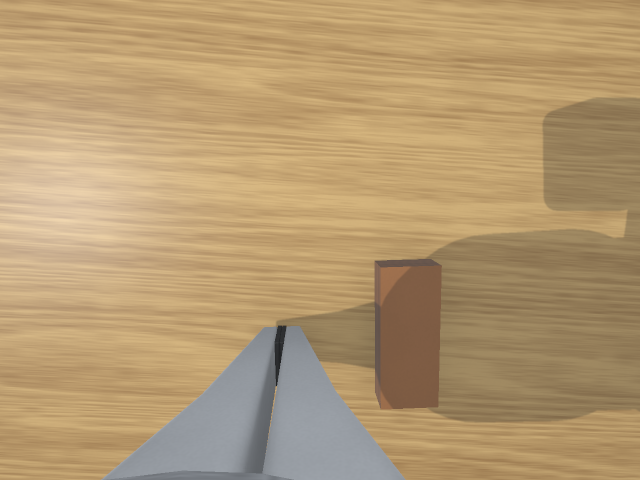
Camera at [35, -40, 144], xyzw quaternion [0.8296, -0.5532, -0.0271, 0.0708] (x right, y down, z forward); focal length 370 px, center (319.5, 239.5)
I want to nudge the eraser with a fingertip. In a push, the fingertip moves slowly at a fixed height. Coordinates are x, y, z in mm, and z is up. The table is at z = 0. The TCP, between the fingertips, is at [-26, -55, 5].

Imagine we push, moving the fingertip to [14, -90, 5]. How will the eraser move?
It slides, and turns clockwise by about 35° (seen from above).

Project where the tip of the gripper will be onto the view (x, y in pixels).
[406, 285]

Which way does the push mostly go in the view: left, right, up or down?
right

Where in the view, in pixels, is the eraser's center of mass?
[406, 333]

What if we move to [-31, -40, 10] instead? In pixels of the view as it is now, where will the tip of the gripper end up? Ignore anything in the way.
[241, 347]

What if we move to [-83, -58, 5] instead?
[238, 468]

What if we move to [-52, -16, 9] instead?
[163, 373]
